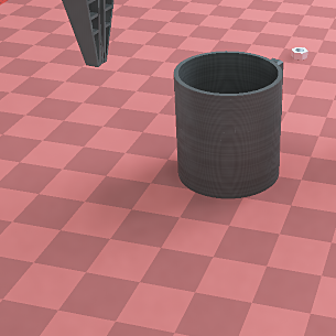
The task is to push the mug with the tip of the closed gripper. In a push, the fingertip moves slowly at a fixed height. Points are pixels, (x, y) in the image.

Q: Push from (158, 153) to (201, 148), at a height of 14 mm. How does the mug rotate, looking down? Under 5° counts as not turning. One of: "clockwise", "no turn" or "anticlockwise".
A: clockwise
